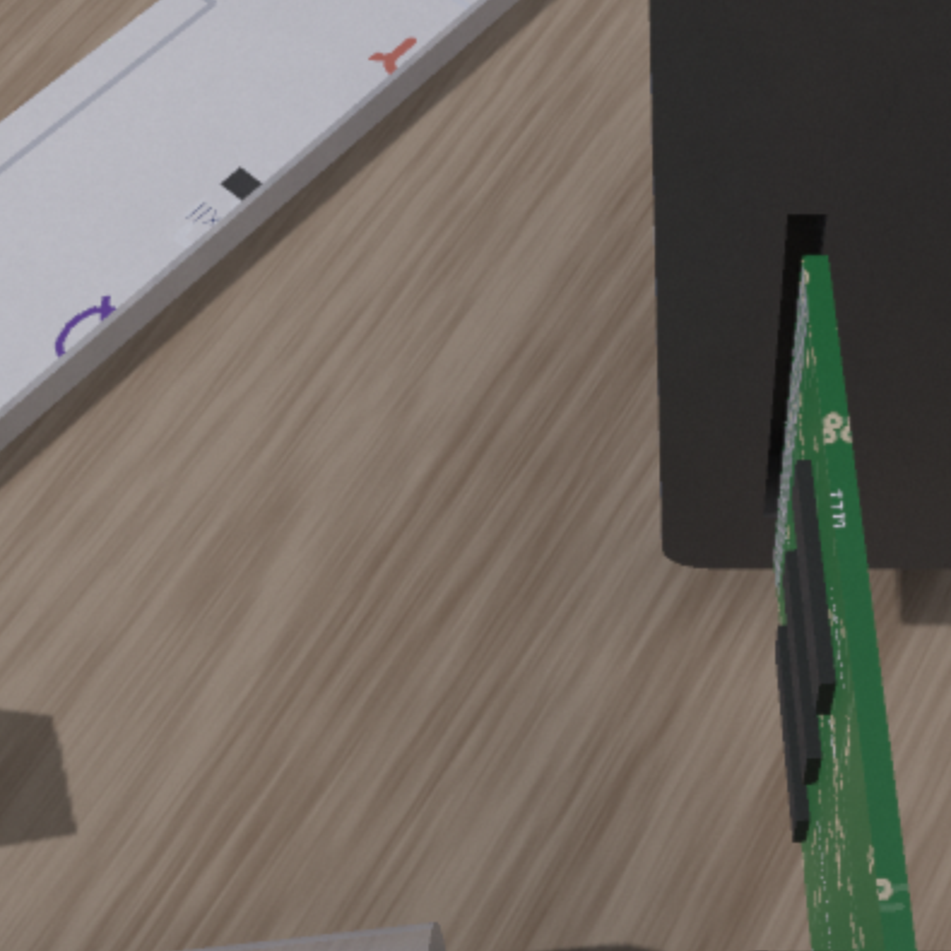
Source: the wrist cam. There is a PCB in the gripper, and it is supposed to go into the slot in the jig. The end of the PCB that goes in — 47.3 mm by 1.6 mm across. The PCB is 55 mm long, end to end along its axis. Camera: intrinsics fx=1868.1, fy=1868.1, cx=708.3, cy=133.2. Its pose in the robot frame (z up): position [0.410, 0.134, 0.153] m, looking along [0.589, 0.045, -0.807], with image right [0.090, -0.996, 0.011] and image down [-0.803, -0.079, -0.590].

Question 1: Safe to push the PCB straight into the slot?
Not yet. Tilt the PCB's tail end 4° left, pivoting on its leading end. Move the PCB 7.3 mm away from the camera. Then slide it straight in.
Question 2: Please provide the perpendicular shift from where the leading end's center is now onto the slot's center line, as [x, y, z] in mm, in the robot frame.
[0.0, -0.1, -7.3]
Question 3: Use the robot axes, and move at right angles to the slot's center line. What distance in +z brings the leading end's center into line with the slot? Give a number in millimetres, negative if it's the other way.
-7.3
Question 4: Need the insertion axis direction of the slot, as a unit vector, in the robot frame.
[1.00, 0.09, 0.00]
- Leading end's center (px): [796, 426]
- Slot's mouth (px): [791, 385]
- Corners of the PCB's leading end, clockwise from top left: [801, 258], [827, 256], [792, 553], [773, 555]
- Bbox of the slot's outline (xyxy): [763, 213, 827, 516]
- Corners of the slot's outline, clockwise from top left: [787, 213], [827, 213], [793, 516], [763, 515]
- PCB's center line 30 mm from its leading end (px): [842, 850]
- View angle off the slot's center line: 62°
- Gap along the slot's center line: 7.4 mm
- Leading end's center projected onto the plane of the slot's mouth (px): [793, 338]
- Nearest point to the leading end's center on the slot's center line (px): [793, 470]
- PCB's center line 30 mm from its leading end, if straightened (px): [810, 850]
